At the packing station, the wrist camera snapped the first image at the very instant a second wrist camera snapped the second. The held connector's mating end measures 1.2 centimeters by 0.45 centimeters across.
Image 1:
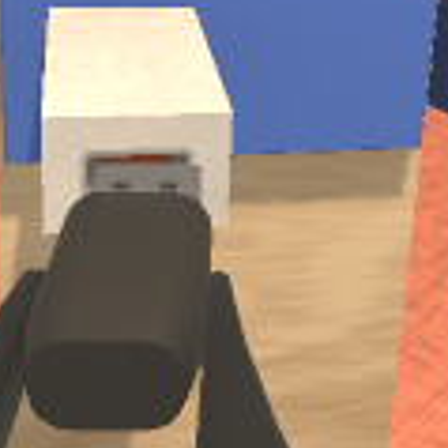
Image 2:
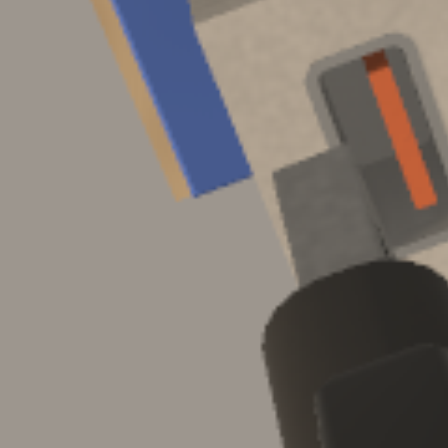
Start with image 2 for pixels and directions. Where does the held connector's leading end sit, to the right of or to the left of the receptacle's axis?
Left
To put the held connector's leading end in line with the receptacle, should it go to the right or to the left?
Right
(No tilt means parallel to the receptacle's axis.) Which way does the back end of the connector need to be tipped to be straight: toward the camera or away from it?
The back end needs to be tipped toward the camera.
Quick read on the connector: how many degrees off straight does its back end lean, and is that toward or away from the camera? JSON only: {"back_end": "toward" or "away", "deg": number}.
{"back_end": "away", "deg": 10}
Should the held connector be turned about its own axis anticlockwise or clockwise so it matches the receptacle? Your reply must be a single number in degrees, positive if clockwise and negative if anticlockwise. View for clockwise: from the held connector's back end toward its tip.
+2
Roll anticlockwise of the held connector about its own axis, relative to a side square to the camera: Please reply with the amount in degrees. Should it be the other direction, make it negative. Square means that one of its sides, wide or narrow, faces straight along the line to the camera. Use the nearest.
+6
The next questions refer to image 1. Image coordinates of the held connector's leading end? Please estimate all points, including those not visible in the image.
[150, 180]
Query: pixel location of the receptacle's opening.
[137, 173]
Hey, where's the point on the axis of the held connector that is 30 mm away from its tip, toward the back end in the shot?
[116, 338]
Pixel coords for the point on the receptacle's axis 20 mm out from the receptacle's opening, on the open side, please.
[149, 259]
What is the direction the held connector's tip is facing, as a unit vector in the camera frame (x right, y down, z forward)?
[-0.02, -0.29, 0.96]
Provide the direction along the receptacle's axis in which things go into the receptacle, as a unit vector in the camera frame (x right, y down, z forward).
[-0.19, -0.31, 0.93]
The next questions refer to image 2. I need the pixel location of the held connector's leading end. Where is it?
[342, 234]
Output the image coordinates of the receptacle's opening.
[390, 150]
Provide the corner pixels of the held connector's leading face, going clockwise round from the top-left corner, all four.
[269, 169], [346, 139], [412, 296], [339, 323]
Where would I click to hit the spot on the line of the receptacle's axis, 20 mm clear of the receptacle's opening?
[444, 313]
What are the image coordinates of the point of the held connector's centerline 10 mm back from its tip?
[373, 347]
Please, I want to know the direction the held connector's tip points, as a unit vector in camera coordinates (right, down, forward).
[-0.09, -0.65, 0.75]
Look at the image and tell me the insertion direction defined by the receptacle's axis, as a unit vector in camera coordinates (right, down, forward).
[-0.04, -0.52, 0.85]
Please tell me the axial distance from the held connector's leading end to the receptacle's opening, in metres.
0.0095 m
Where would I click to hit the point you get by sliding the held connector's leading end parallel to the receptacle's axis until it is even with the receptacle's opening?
[323, 162]
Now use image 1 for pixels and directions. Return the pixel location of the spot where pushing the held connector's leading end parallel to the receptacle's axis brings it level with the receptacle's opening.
[144, 144]
